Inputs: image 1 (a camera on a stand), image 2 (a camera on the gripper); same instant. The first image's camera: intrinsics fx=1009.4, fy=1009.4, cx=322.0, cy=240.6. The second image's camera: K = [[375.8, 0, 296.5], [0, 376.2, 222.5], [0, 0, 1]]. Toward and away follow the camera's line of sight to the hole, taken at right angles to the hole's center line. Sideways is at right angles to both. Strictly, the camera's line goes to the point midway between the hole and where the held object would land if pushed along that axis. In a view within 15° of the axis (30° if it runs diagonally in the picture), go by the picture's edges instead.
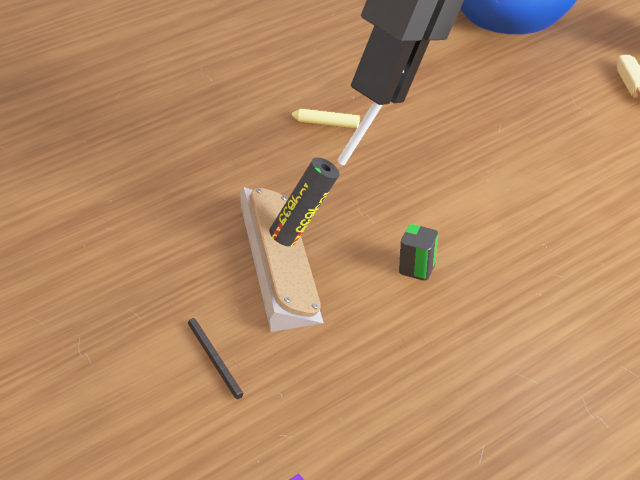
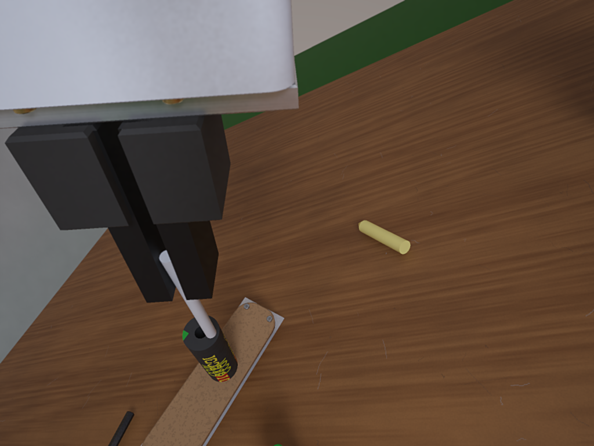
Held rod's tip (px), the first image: (341, 162)
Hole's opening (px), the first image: (325, 167)
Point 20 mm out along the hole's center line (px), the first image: (342, 141)
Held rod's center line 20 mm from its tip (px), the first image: (358, 135)
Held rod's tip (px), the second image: (211, 332)
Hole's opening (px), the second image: (201, 332)
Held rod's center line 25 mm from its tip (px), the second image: (198, 310)
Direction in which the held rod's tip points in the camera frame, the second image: [0.04, 0.61, 0.79]
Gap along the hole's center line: 6 mm
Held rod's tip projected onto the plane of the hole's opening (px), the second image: (213, 337)
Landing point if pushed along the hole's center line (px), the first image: (336, 169)
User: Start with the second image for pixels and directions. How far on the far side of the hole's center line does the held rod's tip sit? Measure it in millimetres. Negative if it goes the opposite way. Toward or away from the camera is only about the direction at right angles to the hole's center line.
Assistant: -6
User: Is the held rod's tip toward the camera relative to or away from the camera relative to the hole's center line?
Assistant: Toward
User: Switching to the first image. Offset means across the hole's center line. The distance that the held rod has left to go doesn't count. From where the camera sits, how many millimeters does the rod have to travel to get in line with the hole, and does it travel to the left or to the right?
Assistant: 6 mm, to the left
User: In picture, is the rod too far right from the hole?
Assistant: Yes
